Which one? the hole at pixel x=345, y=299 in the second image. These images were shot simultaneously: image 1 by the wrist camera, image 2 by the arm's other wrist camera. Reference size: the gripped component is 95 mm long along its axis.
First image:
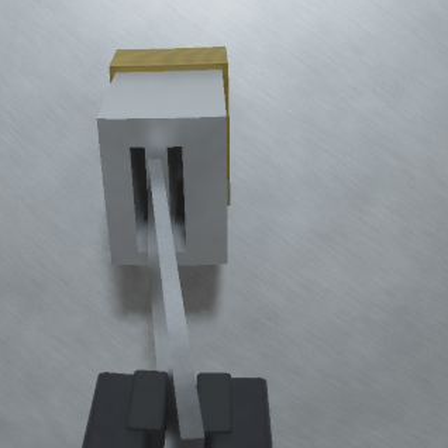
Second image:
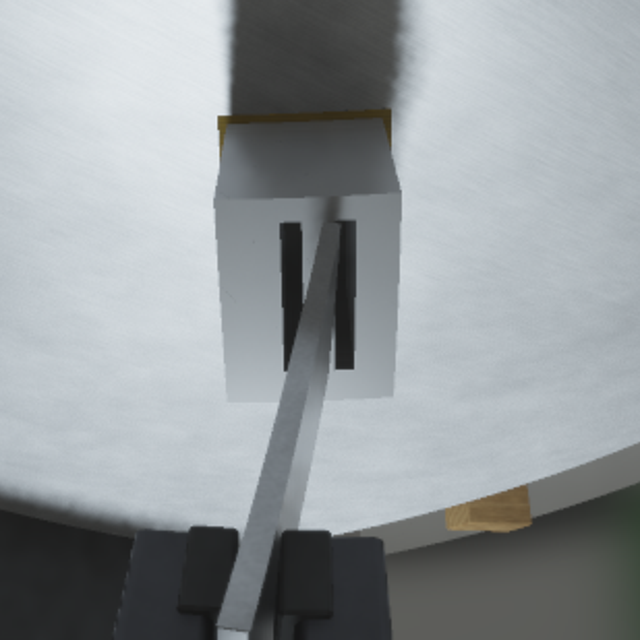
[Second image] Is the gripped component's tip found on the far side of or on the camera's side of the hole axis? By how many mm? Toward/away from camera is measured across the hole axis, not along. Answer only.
Camera's side, 2.0 mm
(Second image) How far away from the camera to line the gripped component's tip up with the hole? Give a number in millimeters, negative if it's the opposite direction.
2.0
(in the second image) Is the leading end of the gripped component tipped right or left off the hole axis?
Right
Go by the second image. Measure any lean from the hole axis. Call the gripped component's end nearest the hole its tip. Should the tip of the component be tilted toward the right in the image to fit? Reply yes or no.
no
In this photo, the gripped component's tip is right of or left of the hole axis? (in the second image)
Left
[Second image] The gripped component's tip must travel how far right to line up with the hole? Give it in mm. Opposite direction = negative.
3.9
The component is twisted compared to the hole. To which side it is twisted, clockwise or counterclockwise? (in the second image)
Clockwise
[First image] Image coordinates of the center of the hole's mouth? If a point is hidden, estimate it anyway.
(141, 202)
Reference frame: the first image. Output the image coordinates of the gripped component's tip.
(153, 213)
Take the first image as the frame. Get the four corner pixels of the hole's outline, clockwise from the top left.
(129, 147), (144, 147), (152, 252), (138, 252)
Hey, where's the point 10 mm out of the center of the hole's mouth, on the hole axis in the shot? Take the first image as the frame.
(137, 221)
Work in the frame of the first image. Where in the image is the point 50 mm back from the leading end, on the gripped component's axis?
(167, 328)
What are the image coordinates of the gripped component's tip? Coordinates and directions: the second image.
(326, 301)
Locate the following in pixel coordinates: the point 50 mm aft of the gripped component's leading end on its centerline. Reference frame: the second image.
(290, 470)
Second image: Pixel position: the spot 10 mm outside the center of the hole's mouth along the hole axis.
(347, 326)
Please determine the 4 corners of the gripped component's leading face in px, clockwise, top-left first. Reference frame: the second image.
(322, 221), (341, 223), (328, 372), (312, 371)
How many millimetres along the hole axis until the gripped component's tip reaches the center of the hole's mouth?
3.1 mm
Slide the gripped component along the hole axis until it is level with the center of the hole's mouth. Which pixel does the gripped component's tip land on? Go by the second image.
(325, 293)
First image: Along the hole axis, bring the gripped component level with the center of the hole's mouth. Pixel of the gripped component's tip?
(154, 207)
